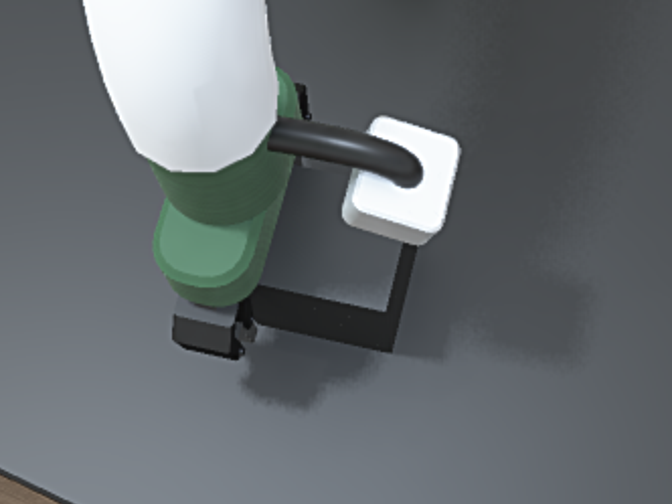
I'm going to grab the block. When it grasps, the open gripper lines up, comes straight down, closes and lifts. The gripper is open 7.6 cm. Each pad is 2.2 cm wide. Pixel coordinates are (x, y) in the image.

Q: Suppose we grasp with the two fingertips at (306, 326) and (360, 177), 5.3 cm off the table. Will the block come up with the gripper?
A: Yes
